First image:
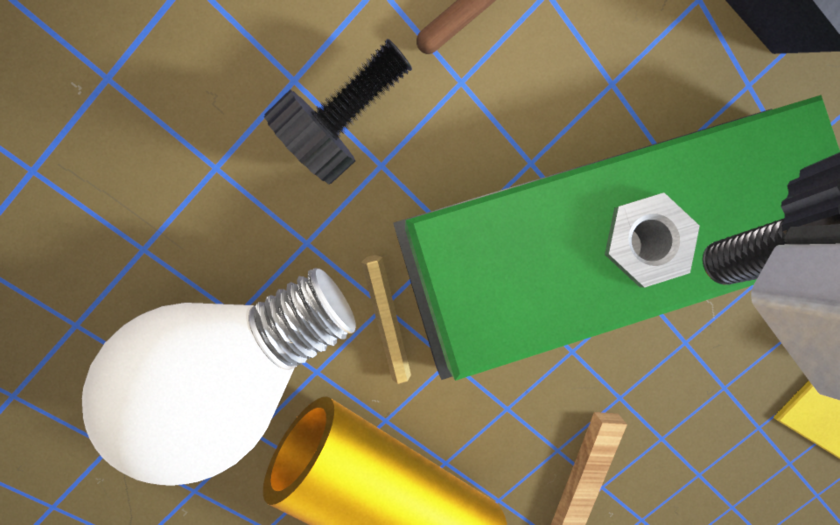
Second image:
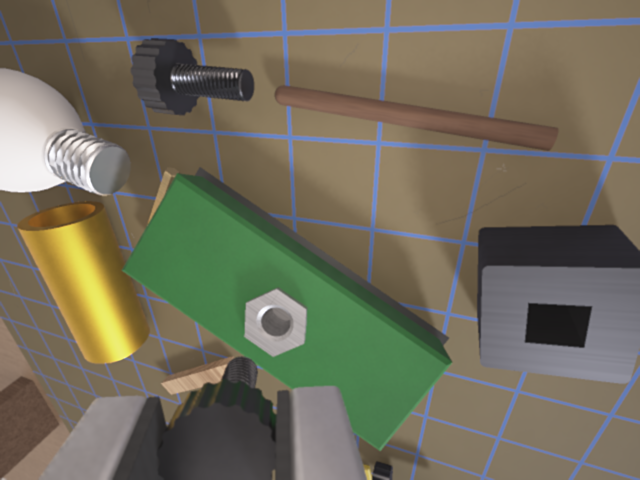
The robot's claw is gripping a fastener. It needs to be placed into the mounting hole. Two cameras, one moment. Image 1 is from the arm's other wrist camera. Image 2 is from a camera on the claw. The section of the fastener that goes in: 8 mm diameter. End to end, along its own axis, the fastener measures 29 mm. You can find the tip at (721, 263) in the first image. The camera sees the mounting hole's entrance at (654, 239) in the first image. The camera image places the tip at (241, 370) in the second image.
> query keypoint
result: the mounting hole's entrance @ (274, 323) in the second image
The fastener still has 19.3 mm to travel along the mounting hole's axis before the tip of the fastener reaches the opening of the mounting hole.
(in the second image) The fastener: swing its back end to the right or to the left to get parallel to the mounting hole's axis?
left

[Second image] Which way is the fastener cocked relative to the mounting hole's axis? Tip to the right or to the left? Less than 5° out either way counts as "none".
left

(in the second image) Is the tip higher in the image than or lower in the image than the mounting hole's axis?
lower

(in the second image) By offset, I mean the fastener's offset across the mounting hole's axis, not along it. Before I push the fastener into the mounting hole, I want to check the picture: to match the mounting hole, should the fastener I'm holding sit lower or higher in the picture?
higher

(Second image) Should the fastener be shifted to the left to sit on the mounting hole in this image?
No

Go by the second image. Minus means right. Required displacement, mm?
-3.6 mm
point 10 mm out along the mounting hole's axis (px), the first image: (681, 234)
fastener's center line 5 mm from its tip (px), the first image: (744, 257)
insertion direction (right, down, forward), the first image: [-0.04, 0.04, 1.00]
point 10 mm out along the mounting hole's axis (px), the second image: (266, 336)
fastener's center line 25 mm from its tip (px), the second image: (222, 442)
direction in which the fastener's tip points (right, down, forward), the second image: [-0.09, -0.12, 0.99]
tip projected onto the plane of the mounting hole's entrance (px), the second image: (263, 338)
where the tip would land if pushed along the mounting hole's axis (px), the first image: (662, 267)

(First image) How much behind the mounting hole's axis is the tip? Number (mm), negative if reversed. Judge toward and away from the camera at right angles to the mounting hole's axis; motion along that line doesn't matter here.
+0.8

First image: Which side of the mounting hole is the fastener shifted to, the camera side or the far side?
The far side, 0.8 mm.

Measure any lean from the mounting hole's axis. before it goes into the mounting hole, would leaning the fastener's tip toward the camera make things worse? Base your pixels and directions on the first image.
yes

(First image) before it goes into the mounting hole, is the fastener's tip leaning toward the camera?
yes
